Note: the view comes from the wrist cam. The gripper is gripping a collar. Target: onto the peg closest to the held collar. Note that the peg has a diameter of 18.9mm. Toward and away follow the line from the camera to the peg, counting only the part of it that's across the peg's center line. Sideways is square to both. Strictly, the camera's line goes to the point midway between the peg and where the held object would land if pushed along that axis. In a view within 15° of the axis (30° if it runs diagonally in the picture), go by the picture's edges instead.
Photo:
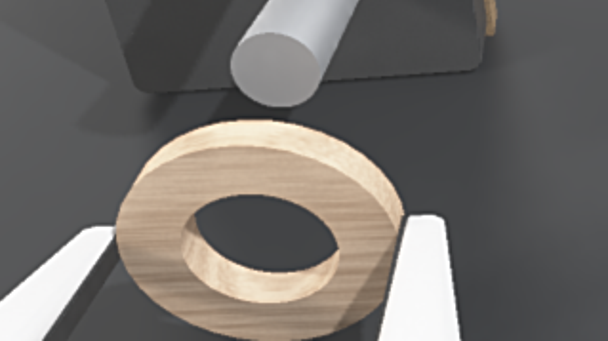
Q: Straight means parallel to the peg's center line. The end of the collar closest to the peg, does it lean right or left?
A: It leans left.
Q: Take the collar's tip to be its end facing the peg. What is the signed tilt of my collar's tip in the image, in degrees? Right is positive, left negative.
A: -3.3°
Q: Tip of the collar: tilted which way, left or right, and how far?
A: 3.3° to the left
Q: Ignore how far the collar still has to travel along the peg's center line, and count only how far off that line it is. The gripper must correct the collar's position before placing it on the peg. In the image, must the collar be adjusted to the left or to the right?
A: To the left
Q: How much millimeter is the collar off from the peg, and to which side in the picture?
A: 12.3 mm to the right
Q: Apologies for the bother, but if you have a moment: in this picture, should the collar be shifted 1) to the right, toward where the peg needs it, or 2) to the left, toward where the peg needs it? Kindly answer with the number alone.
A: 2
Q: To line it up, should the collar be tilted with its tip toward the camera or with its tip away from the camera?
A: Tilt it 2.1° with its tip away from the camera.
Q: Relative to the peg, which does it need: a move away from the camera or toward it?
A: toward
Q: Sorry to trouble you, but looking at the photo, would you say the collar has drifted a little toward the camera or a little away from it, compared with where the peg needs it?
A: away
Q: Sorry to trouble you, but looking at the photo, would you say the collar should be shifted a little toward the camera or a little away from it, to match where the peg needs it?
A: toward
